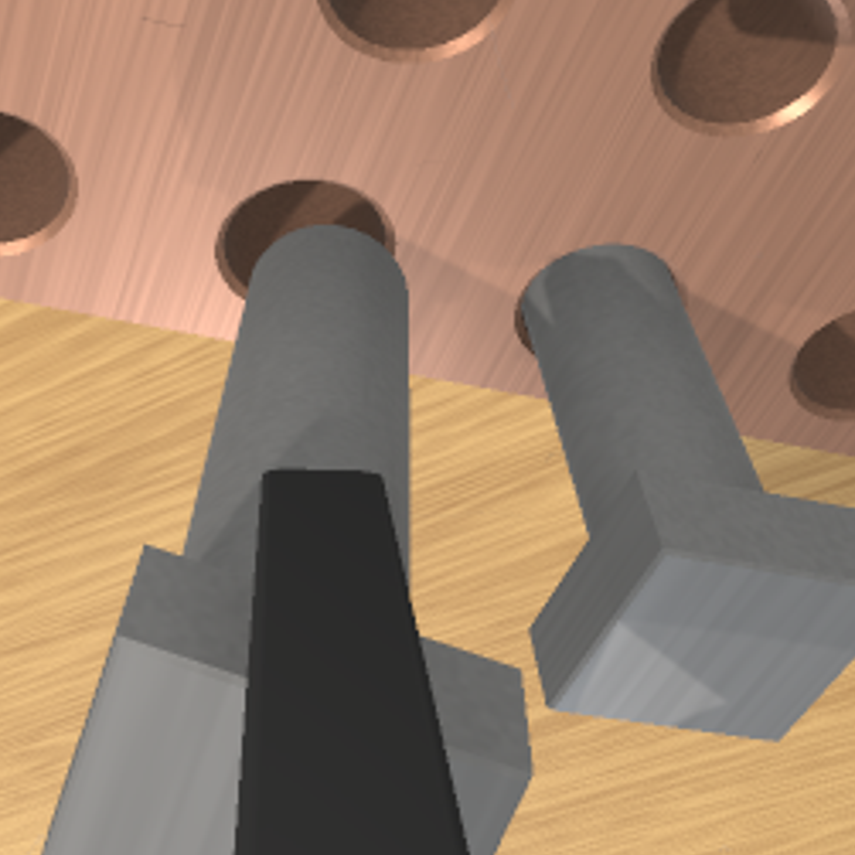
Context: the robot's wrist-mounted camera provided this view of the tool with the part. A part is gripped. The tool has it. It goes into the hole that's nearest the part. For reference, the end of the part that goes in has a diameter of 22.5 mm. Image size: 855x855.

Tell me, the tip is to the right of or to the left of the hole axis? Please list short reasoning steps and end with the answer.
Tip at [328, 298], hole at [305, 250]
Gap along the axis ≈ 7.0 mm
Pushed straight in, it lands at [324, 264]
Its miss has a component of 16.8 px to the right
Scale that way ≈ 6.94 px/mm
Offset = 16.8 / 6.94 = 2.4 mm
=> right
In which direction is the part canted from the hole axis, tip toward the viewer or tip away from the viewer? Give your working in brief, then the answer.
Tip at [328, 298]
30 mm back along its center line: [314, 411]
If it were straight, that would be at [349, 468]
The difference has a component of 50.2 px toward the viewer
At about 5.6 px/mm, that's 50.2 / 5.6 = 9.0 mm
Its rear end leans asin(9.0 / 30) = 17° that way, so its tip points away from the viewer
=> away
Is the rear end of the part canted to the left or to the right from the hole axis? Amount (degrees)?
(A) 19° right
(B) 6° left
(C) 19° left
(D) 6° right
B
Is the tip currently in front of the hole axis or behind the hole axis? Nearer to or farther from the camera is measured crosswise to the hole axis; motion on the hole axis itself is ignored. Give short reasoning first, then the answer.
Tip at [328, 298], hole at [305, 250]
Gap along the axis ≈ 7.0 mm
Pushed straight in, it lands at [324, 264]
Its miss has a component of 16.9 px away from the viewer
Scale that way ≈ 5.22 px/mm
Offset = 16.9 / 5.22 = 3.2 mm
=> behind
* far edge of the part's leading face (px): [333, 369]
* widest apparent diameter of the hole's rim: 163 px
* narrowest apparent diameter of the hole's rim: 123 px
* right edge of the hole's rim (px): [386, 241]
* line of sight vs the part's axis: 27°
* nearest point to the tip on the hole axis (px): [309, 283]
